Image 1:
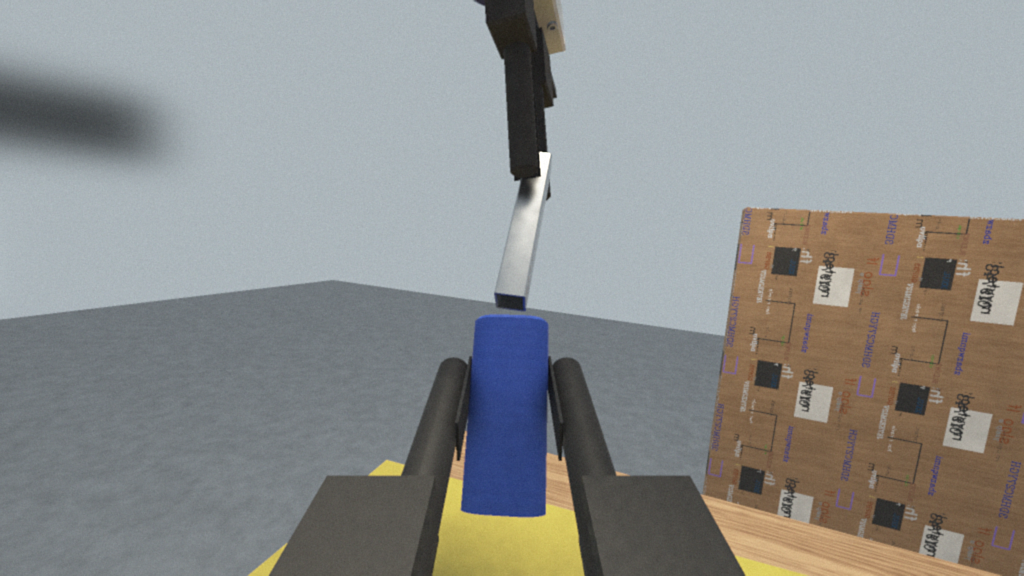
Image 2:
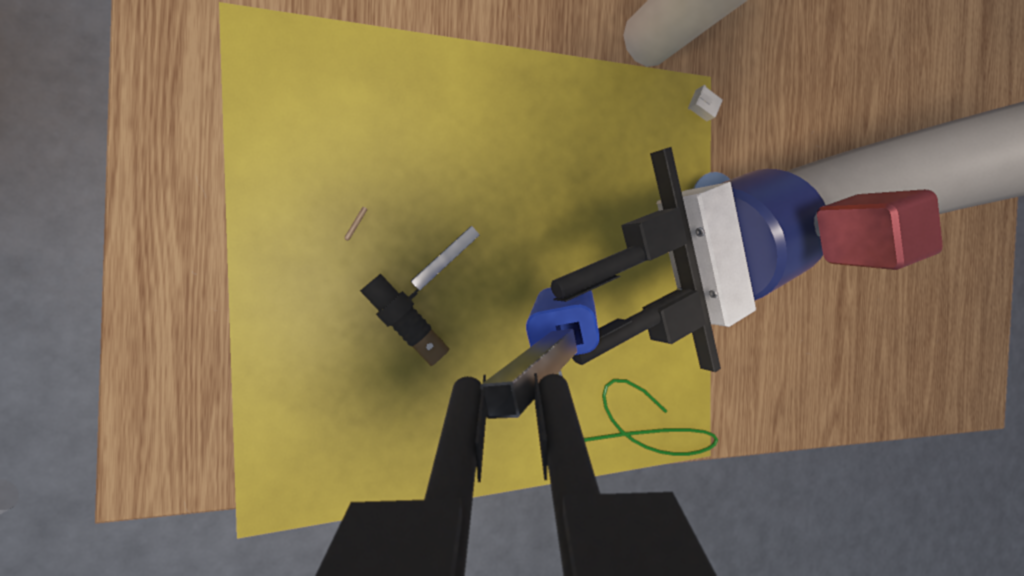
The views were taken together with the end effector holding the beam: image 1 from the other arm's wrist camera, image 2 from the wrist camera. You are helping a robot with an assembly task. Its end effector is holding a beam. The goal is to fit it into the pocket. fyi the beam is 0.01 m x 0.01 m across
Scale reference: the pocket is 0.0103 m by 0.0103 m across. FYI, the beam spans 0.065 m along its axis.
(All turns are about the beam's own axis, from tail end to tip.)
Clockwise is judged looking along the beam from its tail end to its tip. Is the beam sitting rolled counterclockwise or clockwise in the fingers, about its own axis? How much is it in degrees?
11° counterclockwise
